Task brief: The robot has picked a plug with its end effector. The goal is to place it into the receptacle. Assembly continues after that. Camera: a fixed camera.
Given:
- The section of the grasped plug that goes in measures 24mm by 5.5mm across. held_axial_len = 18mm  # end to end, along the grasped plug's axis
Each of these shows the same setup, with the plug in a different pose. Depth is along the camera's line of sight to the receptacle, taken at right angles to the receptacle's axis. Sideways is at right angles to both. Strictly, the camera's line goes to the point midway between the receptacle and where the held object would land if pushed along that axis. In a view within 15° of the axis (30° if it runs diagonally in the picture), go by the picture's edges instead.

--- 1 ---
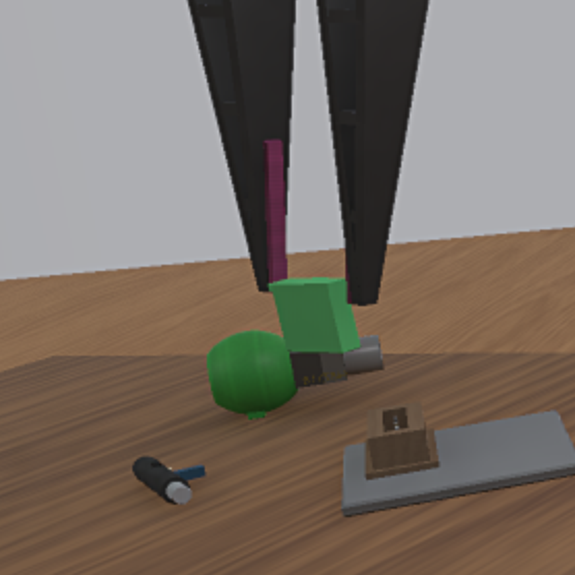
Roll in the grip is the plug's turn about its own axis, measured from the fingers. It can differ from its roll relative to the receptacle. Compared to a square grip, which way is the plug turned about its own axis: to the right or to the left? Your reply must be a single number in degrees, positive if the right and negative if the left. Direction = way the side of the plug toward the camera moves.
-7
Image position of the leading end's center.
(323, 349)
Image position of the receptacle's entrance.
(395, 419)
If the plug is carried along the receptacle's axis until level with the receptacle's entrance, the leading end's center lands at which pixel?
(336, 419)

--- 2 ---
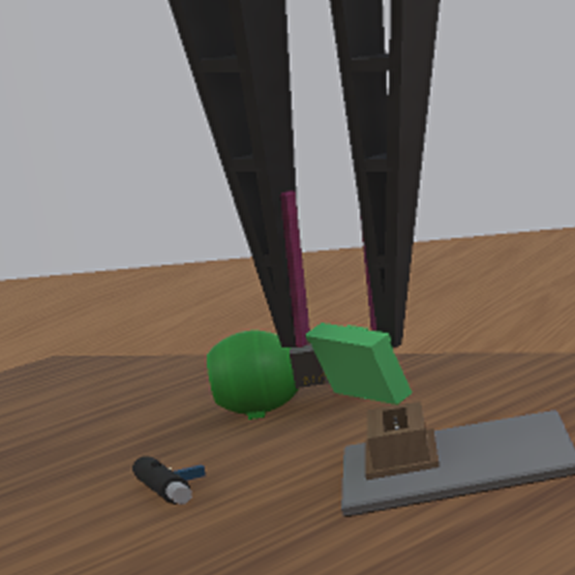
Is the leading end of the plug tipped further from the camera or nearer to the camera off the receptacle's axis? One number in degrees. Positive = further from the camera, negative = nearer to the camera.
15
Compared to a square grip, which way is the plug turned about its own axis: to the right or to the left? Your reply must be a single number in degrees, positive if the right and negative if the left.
-25
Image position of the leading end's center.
(373, 393)
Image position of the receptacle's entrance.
(395, 419)
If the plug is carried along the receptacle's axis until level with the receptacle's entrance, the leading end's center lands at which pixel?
(377, 417)

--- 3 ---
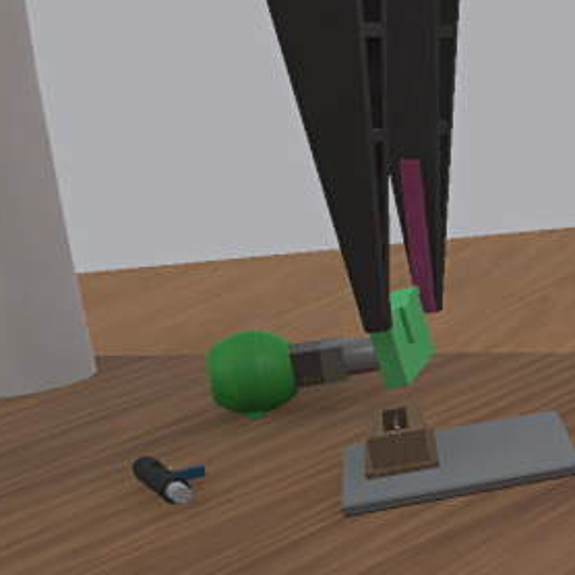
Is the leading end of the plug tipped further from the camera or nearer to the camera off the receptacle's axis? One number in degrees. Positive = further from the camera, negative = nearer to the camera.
5
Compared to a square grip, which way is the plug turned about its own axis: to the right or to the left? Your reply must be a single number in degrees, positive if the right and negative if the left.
4
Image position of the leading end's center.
(412, 371)
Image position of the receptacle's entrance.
(395, 419)
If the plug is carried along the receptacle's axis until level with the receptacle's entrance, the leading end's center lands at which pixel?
(420, 417)

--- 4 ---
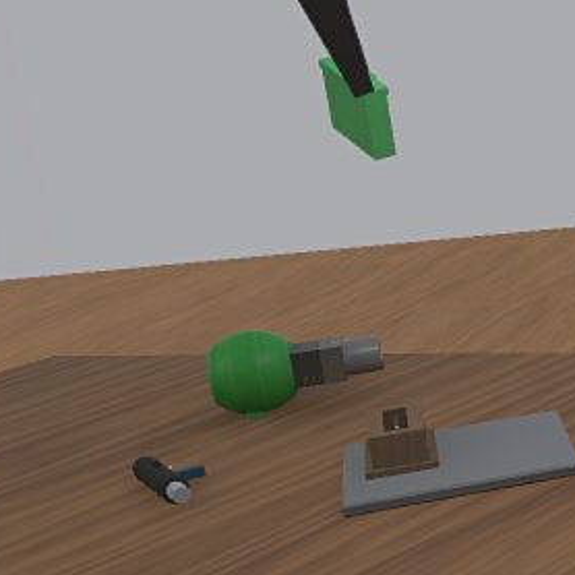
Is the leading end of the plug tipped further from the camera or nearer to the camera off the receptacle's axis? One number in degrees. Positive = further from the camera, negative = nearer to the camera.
20
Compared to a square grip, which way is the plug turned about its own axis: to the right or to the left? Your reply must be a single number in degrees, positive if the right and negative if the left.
22
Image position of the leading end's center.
(364, 141)
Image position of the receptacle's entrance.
(395, 419)
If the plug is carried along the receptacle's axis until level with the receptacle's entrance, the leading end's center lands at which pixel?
(413, 414)

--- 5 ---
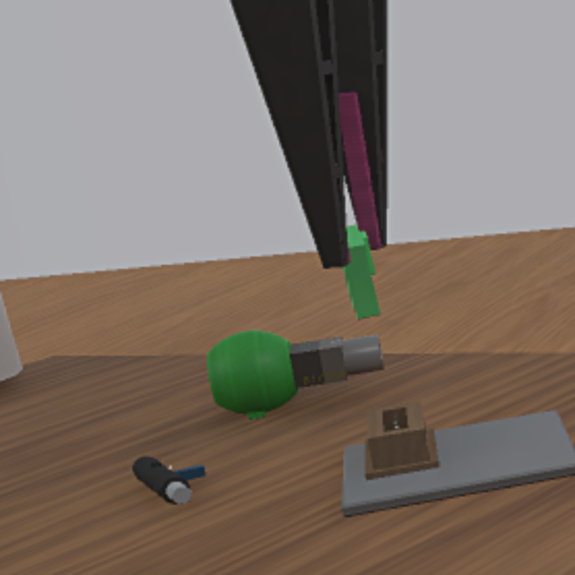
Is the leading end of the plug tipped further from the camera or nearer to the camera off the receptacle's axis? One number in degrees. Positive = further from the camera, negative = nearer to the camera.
5
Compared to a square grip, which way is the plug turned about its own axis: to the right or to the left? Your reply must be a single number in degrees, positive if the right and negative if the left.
24
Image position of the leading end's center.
(365, 306)
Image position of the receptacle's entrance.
(395, 419)
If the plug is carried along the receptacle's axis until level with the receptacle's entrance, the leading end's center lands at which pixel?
(386, 421)

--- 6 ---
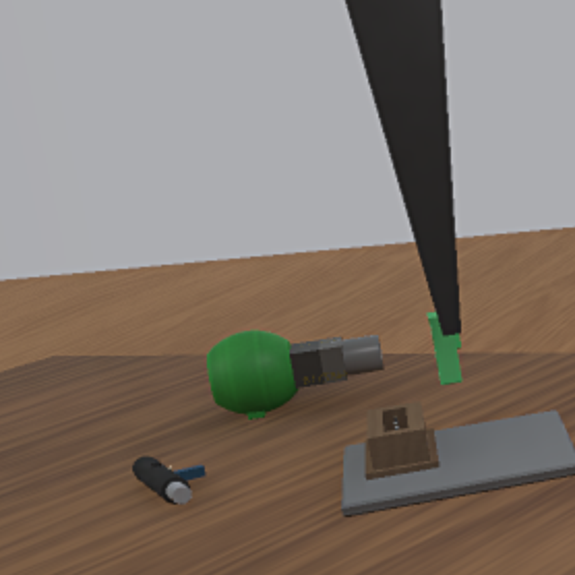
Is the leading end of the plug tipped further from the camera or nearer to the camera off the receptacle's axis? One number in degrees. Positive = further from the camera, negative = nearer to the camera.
-6
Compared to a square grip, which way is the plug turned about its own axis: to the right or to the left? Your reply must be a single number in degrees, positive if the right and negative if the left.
0
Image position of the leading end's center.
(450, 379)
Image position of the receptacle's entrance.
(395, 419)
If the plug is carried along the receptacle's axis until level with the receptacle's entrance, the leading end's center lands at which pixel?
(452, 387)

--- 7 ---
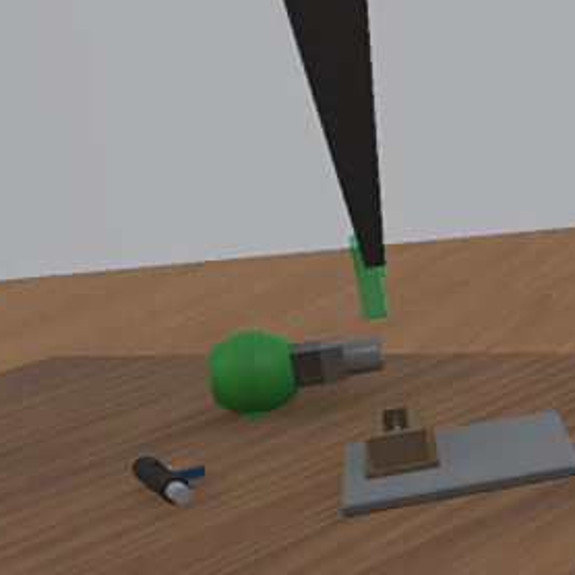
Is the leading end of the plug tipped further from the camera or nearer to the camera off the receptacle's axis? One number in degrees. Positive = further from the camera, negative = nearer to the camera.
0
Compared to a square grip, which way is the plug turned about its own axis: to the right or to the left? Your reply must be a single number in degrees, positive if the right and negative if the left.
0
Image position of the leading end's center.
(375, 310)
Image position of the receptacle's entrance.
(395, 419)
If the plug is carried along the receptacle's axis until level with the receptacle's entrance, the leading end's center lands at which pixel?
(395, 419)

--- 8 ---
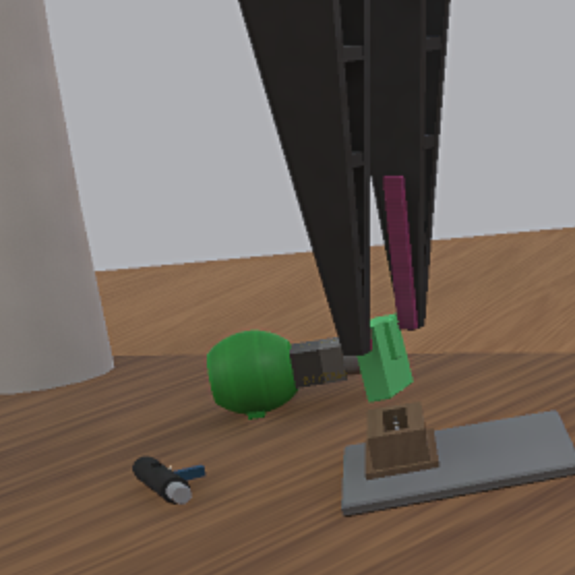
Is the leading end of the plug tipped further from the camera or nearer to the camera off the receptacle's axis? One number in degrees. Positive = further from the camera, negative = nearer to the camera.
-5
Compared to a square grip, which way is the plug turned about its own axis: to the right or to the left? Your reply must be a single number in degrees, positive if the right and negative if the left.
13
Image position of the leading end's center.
(391, 392)
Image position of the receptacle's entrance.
(395, 419)
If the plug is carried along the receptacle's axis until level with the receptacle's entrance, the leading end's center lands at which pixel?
(398, 427)
